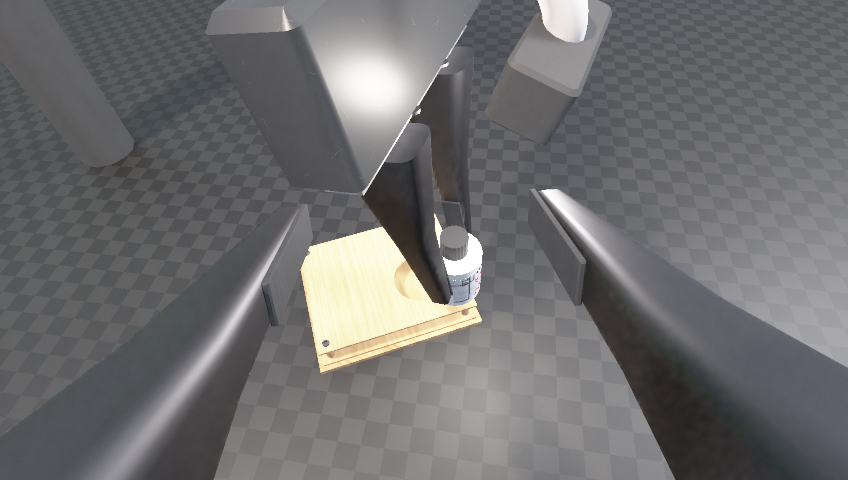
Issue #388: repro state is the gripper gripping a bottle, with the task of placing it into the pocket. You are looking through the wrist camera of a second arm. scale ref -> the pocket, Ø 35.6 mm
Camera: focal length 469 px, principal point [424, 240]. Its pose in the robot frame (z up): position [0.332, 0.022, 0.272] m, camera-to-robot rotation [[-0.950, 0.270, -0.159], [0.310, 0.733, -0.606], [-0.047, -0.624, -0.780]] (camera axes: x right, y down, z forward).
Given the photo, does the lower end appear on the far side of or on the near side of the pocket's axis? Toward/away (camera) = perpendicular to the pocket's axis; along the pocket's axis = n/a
Near side
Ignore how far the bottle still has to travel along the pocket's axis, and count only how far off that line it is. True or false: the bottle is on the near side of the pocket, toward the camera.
True
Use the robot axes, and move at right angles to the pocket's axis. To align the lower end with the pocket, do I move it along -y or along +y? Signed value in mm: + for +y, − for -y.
-15
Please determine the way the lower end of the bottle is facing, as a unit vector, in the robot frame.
[-0.01, -0.02, -1.00]
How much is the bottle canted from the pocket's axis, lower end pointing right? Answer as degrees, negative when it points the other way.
0
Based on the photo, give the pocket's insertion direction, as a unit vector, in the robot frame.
[0.00, 0.00, -1.00]
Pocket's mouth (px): [421, 277]
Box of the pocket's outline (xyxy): [394, 255, 448, 300]
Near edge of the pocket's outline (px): [421, 300]
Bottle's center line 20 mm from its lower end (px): [454, 267]
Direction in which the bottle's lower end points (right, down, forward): [0.05, 0.61, 0.79]
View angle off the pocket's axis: 34°
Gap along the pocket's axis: 3 mm
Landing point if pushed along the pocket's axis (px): [454, 288]
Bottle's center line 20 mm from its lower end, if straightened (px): [454, 266]
